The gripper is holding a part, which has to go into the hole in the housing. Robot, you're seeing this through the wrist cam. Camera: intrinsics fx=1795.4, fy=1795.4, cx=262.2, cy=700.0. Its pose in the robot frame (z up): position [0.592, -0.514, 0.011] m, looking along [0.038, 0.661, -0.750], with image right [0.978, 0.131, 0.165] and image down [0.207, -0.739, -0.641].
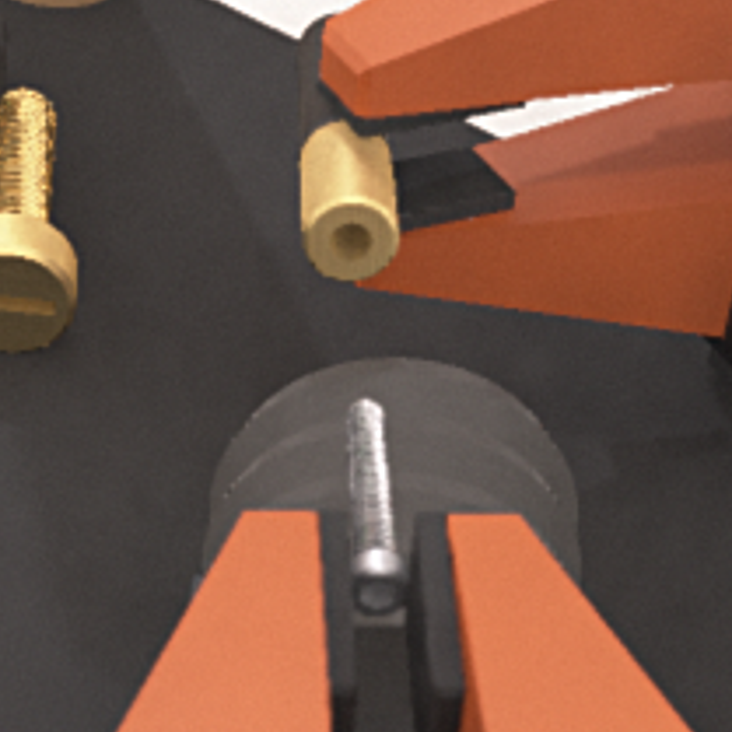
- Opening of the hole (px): (351, 242)
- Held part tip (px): (364, 415)
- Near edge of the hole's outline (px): (349, 223)
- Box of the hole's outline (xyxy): [329, 223, 372, 260]
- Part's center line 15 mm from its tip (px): (373, 538)
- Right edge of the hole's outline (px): (372, 240)
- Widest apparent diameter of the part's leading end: 38 px
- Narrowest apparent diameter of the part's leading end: 31 px
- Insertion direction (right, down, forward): [0.00, -0.71, 0.71]
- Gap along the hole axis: 29.0 mm
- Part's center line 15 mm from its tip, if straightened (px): (373, 539)
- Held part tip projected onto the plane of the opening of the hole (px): (350, 222)
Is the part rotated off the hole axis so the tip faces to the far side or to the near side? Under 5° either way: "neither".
neither
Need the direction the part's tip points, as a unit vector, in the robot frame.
[-0.12, 0.99, -0.08]
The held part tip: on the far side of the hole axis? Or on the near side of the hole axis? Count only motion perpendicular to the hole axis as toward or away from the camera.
Near side
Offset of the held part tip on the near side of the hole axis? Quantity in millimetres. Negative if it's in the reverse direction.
+2.0
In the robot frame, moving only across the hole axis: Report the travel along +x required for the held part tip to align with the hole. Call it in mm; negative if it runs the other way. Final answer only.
+0.4
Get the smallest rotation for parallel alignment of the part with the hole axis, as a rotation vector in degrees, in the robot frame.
[0, 0, 0]
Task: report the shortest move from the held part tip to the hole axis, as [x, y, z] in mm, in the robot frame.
[0.4, -0.1, -2.0]
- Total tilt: 0.2°
